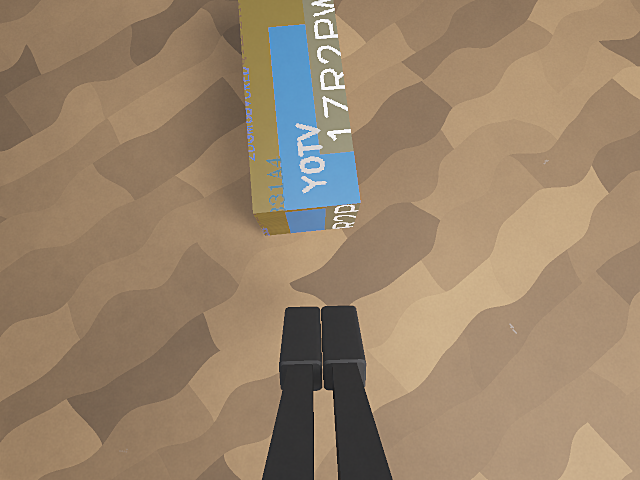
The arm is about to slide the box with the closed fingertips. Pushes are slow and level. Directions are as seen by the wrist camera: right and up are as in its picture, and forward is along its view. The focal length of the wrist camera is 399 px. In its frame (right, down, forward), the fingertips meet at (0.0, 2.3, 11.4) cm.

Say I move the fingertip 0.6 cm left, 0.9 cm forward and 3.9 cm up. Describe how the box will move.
It slides along with almost no turn.

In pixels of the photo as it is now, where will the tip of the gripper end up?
(301, 186)
